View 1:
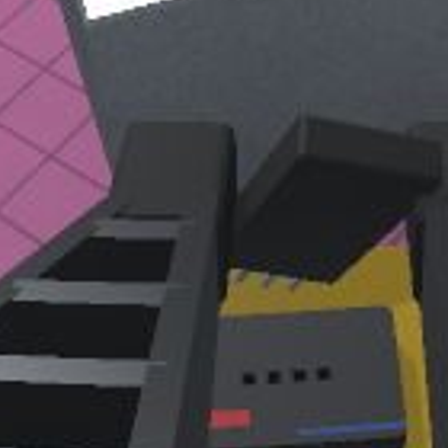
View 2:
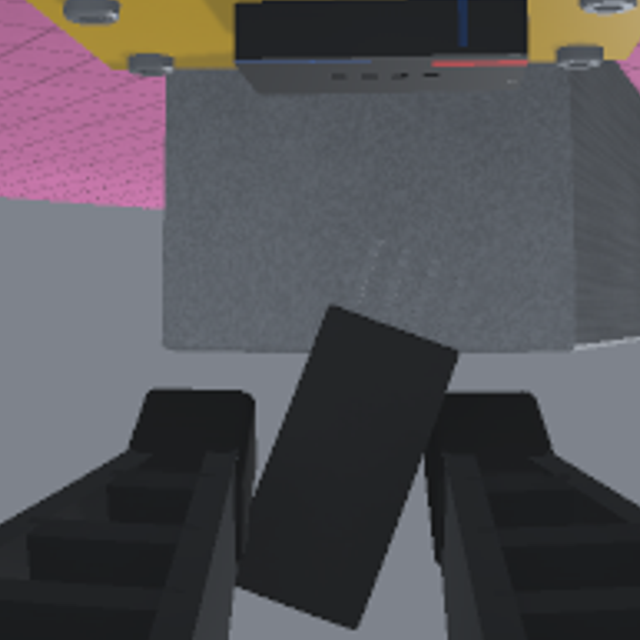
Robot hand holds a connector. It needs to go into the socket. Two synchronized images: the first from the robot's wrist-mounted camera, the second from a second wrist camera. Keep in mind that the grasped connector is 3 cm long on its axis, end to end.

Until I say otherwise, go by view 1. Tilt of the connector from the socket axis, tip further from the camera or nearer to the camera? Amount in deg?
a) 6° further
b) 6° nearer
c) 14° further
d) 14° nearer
c

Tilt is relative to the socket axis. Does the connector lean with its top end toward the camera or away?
toward

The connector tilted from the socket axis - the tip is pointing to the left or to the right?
Left

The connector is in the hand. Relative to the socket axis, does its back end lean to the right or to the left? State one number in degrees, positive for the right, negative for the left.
19

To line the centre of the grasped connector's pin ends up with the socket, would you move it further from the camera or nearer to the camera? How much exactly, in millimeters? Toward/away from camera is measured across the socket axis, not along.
Nearer, 2.7 mm

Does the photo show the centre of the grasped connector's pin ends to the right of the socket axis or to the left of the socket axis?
Left
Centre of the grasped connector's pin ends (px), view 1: (250, 281)
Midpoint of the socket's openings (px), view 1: (286, 376)
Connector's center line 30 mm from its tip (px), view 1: (372, 149)
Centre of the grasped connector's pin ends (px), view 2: (421, 255)
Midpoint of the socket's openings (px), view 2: (384, 76)
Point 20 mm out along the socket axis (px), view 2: (386, 322)
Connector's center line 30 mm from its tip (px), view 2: (289, 602)
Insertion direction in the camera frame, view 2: [0.00, -0.97, 0.24]
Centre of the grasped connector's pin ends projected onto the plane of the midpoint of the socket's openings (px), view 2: (419, 81)
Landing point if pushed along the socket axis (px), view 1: (257, 355)
